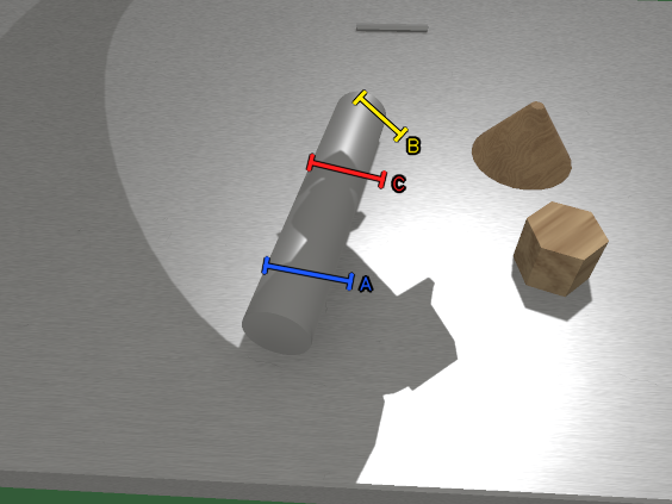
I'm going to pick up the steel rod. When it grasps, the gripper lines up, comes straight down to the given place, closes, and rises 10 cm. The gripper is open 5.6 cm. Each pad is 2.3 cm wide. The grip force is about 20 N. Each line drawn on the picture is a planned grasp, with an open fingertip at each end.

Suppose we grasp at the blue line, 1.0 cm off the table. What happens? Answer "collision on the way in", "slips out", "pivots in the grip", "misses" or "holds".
pivots in the grip
